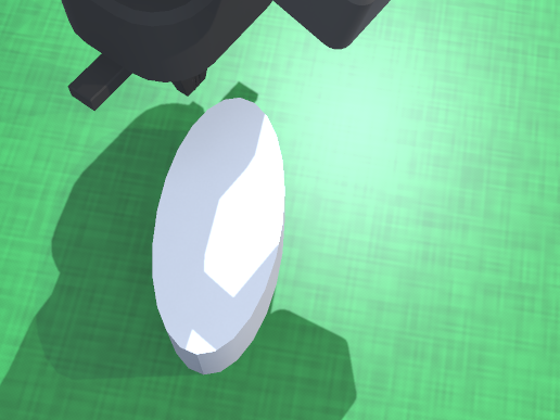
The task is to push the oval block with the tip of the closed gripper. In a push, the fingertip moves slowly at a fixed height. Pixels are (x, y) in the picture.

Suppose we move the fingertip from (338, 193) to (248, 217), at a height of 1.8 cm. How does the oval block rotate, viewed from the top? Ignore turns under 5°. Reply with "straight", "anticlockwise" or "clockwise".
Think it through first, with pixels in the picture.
In the picture, it goes mostly left.
The center of mass is at (222, 232). Projected to the push's height, it's at (221, 225).
The push's line passes through the center of mass.
Pushing left, through the center of mass, slides it with almost no turn.
Answer: straight
